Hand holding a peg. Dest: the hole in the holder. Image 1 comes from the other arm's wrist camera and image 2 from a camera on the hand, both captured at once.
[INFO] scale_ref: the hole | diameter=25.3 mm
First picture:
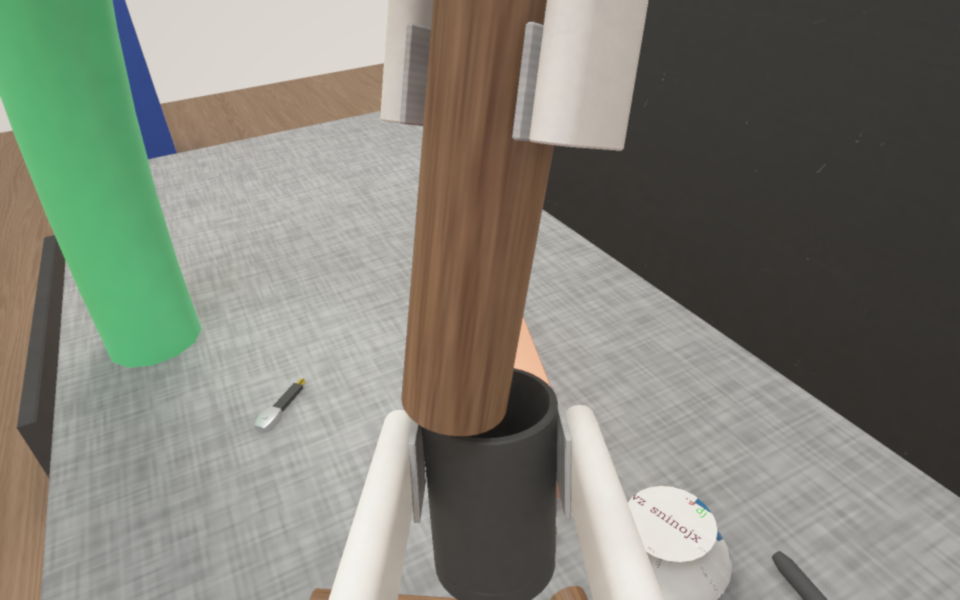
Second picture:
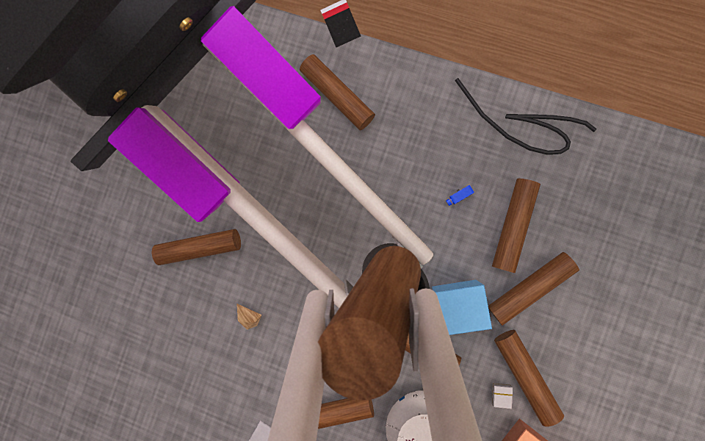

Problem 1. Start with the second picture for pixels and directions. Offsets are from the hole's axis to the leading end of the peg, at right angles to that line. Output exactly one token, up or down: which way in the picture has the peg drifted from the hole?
up

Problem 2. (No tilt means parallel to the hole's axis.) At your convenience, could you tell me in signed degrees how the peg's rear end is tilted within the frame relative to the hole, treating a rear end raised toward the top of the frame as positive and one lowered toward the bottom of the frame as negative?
-4°

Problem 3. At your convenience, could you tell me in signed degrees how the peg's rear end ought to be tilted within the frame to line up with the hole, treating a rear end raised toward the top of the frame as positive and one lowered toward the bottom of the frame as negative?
+4°

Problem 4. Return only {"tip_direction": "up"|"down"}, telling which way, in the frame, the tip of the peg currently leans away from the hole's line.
{"tip_direction": "up"}

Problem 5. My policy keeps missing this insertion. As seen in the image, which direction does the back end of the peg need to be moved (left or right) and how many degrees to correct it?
Right, 9 degrees

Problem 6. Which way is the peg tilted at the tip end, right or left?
Right

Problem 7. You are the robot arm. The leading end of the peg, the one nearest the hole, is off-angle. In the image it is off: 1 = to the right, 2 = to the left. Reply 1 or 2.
1
